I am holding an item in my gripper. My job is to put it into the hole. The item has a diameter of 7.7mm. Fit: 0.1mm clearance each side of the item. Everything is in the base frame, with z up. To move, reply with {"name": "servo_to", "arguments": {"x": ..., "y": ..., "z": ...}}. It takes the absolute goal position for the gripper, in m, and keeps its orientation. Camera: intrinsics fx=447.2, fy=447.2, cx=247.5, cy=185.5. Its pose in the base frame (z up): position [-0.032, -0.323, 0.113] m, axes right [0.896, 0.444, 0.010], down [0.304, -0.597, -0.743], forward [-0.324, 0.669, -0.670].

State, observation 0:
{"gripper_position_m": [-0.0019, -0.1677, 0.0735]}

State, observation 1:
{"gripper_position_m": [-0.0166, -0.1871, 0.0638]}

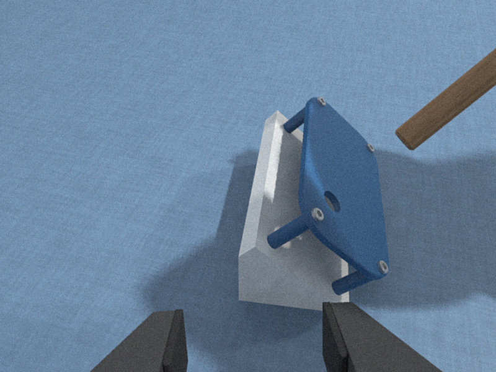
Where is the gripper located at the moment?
[-0.0166, -0.1871, 0.0638]
